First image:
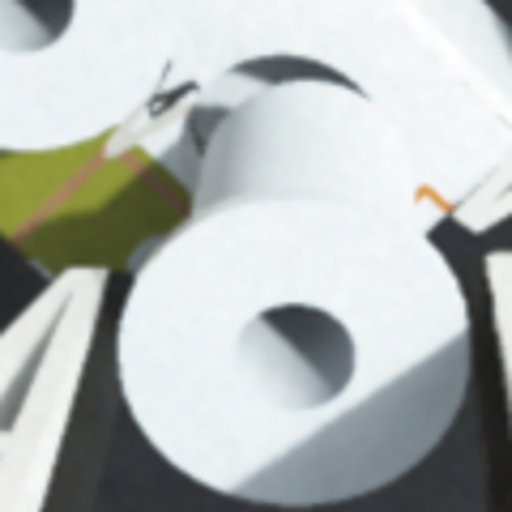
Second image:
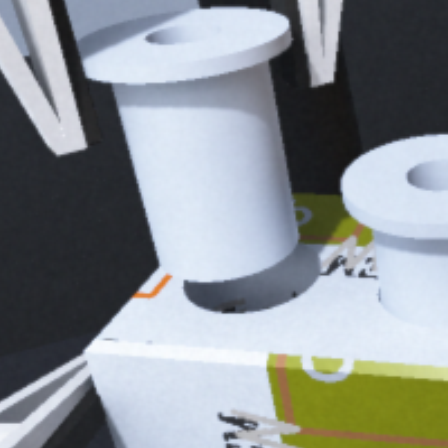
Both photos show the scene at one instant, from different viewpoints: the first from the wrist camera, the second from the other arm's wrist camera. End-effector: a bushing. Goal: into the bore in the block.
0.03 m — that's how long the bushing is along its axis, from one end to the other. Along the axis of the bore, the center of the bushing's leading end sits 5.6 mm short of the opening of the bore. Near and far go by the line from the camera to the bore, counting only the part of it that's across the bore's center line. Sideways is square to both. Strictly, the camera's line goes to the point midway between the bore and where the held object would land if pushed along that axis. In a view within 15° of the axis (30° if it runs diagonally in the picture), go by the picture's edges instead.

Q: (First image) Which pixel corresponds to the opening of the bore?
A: [282, 152]

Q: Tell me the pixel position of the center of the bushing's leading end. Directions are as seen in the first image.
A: [306, 178]

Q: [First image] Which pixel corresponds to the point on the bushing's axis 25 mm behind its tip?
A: [297, 322]

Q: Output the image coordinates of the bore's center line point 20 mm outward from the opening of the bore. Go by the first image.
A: [272, 247]

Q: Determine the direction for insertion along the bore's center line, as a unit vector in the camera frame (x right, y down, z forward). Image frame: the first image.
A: [-0.02, -0.30, 0.95]

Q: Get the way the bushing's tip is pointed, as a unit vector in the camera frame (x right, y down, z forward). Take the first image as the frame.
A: [-0.02, -0.33, 0.94]

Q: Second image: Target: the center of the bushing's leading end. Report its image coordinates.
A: [230, 245]

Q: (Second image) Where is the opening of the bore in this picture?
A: [253, 273]

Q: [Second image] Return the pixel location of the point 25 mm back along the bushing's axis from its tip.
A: [192, 72]

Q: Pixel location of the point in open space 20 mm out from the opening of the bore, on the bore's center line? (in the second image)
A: [228, 147]

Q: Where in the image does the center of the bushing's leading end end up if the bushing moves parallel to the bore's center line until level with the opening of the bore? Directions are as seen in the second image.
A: [237, 278]

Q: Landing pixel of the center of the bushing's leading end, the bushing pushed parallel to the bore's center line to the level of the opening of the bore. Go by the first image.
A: [308, 154]

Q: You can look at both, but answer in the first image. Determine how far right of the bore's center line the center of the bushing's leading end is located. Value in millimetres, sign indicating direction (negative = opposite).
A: 2.4

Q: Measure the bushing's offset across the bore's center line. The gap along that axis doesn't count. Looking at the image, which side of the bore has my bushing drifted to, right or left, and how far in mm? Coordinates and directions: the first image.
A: Right, 2.4 mm

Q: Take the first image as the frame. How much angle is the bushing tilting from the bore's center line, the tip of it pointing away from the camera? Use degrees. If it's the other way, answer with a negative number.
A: -2

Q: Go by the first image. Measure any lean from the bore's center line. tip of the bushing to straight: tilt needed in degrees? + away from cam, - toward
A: +2°

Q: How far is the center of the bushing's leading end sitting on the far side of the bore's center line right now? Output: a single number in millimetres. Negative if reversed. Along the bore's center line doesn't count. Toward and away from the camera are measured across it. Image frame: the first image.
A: 0.0

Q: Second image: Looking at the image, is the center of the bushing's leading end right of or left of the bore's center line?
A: Left

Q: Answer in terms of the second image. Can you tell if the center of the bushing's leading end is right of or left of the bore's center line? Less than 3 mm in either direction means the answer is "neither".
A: neither
